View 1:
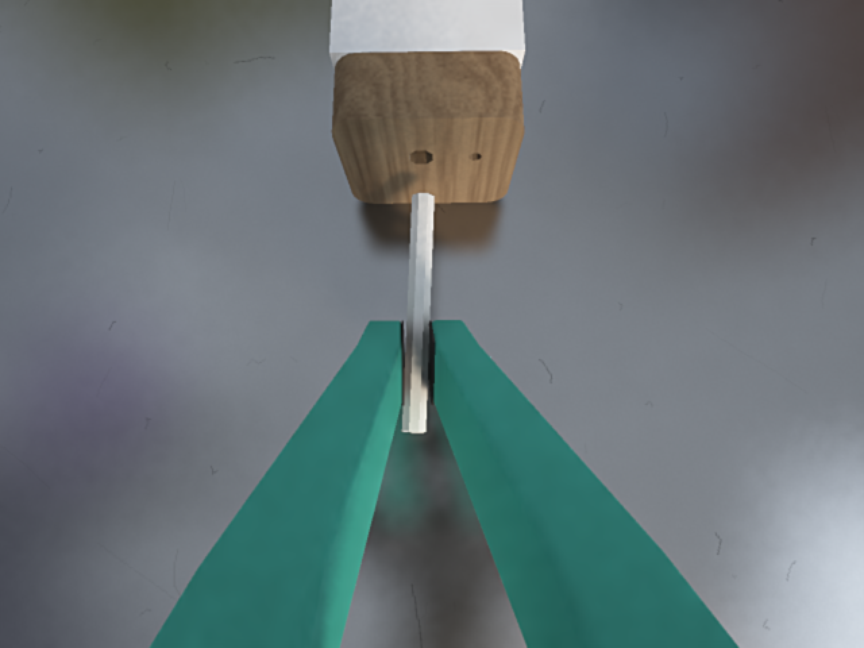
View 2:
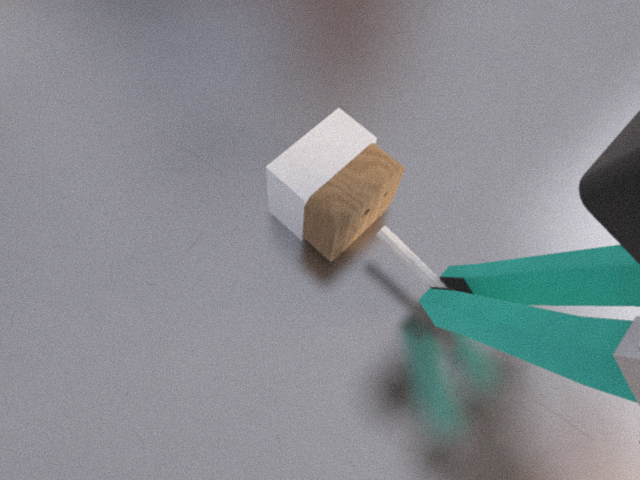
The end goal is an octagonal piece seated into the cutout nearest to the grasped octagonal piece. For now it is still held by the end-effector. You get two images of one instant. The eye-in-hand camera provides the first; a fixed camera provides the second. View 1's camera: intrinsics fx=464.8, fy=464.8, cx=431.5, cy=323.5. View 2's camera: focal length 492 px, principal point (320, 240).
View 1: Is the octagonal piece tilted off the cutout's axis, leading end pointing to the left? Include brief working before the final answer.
Leading end at (423, 197)
50 mm back along its center line: (416, 362)
If it were straight, that would be at (423, 361)
The difference has a component of 7.0 px to the left
At about 3.55 px/mm, that's 7.0 / 3.55 = 2.0 mm
Its back end leans asin(2.0 / 50) = 2° that way, so its leading end points to the right
So: No
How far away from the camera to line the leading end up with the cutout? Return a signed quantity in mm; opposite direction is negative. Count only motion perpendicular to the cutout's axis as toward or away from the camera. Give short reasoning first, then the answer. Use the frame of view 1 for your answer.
View 1: leading end at (423, 197), cutout at (421, 157)
View 2: leading end at (380, 230), cutout at (365, 214)
Let g be the gap along the axis, d the offset away from view 1's camera, and s the offset to the right in view 1
s ≈ 0.6 mm
In view 1 it looks 11.3 mm out along the axis: 0.84 g + 0.54 d = 11.3
In view 2 it looks 1.2 mm across the axis (down is positive): 0.47 d - 0.88 s = 1.2
Solving: g = 11.1 mm, d = 3.7 mm
So: -3.7
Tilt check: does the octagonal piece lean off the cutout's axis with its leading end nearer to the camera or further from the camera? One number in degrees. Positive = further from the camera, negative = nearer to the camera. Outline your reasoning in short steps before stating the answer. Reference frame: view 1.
If it were straight, the octagonal piece would be seen about 62° from end-on
It's seen about 66° from end-on
Its back end leans 66 - 62 = 4° further from the camera, so its leading end points nearer to the camera
So: -4
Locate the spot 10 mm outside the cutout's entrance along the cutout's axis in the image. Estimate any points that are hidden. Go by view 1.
(421, 187)
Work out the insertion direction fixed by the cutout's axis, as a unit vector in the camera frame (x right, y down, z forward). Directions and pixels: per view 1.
[-0.01, -0.97, 0.23]
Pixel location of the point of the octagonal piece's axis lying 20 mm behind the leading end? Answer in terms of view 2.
(408, 257)
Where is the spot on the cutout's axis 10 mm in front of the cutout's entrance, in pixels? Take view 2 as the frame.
(379, 226)
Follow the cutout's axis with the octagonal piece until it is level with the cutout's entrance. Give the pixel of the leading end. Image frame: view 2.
(364, 216)
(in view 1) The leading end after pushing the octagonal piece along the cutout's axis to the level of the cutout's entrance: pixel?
(422, 164)
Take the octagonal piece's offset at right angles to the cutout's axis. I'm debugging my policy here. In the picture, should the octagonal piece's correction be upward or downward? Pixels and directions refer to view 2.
Upward
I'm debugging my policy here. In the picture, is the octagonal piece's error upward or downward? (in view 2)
Downward
